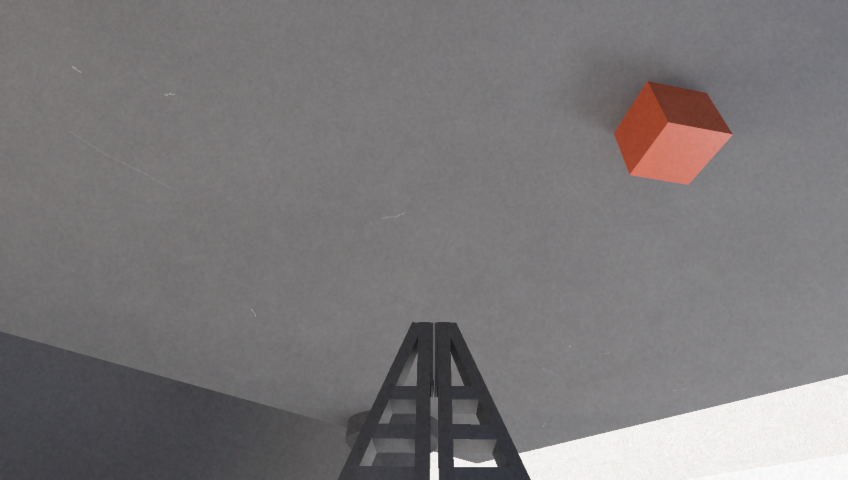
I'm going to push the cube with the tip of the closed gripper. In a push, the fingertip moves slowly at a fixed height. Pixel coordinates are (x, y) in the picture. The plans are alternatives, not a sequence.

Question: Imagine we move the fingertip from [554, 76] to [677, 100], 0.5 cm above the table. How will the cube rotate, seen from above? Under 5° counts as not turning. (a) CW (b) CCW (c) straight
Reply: a

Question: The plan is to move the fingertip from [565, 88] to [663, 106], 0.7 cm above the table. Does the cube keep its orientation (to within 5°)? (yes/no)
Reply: no

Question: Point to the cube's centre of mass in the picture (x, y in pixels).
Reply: [668, 133]
